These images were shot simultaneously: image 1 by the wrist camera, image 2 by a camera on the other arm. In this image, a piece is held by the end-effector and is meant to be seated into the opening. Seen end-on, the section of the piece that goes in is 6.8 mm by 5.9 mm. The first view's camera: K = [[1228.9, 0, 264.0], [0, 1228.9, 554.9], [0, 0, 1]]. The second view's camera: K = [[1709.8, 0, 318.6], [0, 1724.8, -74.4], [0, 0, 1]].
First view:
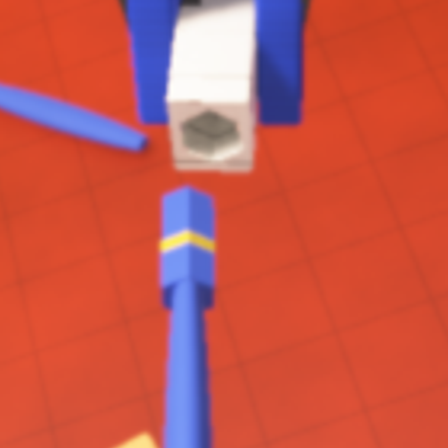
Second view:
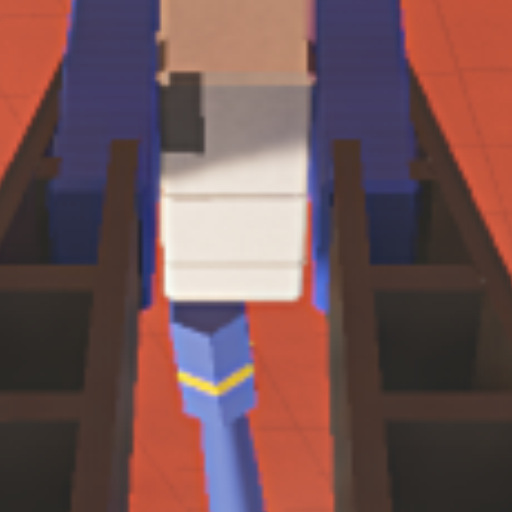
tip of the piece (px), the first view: [188, 206]
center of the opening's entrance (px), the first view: [211, 136]
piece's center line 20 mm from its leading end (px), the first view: [188, 341]
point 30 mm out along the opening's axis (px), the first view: [193, 330]
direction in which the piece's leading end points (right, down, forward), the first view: [-0.03, -0.87, 0.49]
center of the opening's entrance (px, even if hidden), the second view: [234, 233]
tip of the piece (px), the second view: [206, 300]
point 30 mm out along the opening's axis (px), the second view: [232, 437]
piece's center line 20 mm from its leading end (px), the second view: [225, 427]
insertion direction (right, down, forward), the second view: [0.04, -0.70, -0.71]
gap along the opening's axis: 11 mm
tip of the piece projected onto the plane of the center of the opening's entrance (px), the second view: [205, 220]
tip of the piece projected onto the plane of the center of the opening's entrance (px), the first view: [194, 143]
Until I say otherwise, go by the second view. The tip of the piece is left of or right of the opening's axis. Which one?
left
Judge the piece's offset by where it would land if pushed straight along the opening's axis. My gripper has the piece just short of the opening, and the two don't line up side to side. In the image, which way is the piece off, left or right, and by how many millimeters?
Left, 2 mm
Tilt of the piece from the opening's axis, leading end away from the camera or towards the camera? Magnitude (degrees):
0°
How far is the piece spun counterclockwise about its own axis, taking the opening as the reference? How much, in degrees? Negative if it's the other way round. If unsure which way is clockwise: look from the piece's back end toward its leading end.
-4
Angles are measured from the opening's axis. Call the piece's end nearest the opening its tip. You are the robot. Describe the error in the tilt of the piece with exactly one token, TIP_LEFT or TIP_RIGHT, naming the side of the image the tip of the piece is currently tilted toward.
TIP_LEFT
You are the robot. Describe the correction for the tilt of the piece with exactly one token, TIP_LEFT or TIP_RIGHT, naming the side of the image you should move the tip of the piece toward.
TIP_RIGHT
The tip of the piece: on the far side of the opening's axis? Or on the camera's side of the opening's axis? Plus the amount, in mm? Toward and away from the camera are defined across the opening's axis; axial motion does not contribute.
1 mm to the far side
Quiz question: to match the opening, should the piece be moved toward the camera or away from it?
Toward it
